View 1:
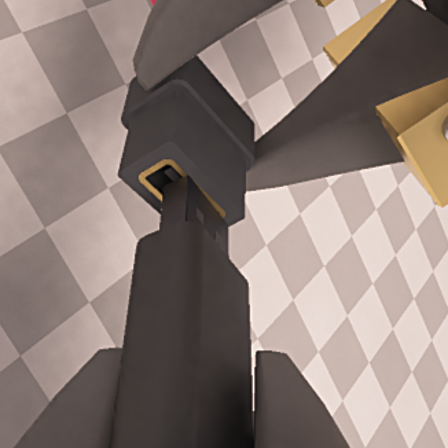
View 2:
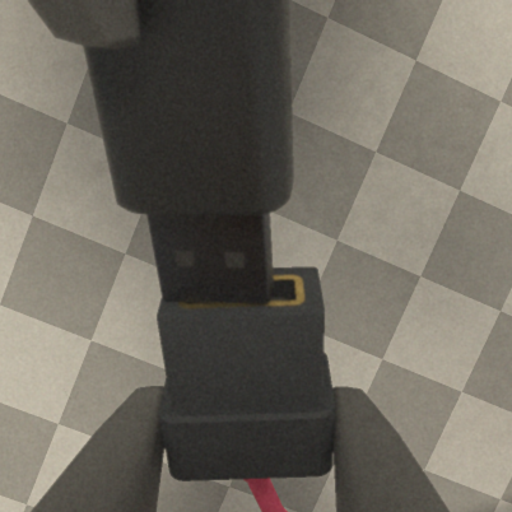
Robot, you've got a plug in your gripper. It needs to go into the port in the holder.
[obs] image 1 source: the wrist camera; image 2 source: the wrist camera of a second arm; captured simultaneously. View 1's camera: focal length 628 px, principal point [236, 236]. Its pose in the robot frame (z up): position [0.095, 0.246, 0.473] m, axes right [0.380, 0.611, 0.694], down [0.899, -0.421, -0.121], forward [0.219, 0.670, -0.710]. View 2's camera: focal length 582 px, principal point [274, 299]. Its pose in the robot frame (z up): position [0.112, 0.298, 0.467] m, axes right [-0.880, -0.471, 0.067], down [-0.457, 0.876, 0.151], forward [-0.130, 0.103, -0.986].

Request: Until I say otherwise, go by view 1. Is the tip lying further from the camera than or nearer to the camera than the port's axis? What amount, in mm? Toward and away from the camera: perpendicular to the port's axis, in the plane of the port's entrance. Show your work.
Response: View 1: tip at [197, 206], port at [183, 196]
View 2: tip at [219, 293], port at [241, 291]
Let g be the gap along the axis, d the offset away from view 1's camera, and s the offset to the right in view 1
s ≈ 2.2 mm
In view 1 it looks 1.2 mm out along the axis: 0.67 g + 0.74 d - 0.01 s = 1.2
In view 2 it looks -2.6 mm across the axis (right is positive): -0.68 d - 0.74 s = -2.6
Solving: g = 0.2 mm, d = 1.4 mm
Answer: 1.4 mm further
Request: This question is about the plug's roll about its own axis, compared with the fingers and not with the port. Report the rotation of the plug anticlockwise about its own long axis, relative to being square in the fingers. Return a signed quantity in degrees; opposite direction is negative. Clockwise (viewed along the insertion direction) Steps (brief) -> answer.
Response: Across its tip, its midline runs from [184, 211] to [210, 200]
Square in the fingers, that would run from [182, 206] to [212, 206]
So it's rolled about 29° anticlockwise
Answer: 29
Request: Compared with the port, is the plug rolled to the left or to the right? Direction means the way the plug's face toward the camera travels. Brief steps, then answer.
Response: Across its tip, its midline runs from [184, 211] to [210, 200]
Matched to the port, that would run from [185, 212] to [208, 199]
So it's rolled about 8° to the right
Answer: right
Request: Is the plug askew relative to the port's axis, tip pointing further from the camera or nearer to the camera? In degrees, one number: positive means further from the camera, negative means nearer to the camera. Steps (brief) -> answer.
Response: Tip at [197, 206]
30 mm back along its center line: [189, 379]
If it were straight, that would be at [180, 379]
The difference has a component of 1.1 px nearer to the camera
At about 4.6 px/mm, that's 1.1 / 4.6 = 0.2 mm
Its back end leans asin(0.2 / 30) = 0° that way
Answer: 0
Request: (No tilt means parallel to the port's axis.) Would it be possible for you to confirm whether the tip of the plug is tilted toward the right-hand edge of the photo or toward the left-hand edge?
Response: It is tilted toward the left-hand edge.
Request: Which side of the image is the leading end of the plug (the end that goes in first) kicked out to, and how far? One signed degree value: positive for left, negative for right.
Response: 2°
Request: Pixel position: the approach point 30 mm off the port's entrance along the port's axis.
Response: [162, 369]
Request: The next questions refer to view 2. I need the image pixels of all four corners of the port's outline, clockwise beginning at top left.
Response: [190, 282], [294, 279], [297, 301], [185, 304]
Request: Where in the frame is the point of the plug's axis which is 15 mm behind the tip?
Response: [204, 165]
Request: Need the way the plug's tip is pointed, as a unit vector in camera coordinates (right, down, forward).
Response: [0.04, 0.83, 0.56]
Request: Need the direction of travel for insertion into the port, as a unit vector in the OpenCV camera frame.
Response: [0.03, 0.84, 0.54]
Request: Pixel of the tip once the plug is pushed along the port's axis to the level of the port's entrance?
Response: [219, 295]
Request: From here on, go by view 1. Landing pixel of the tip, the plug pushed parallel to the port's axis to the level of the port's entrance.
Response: [197, 204]
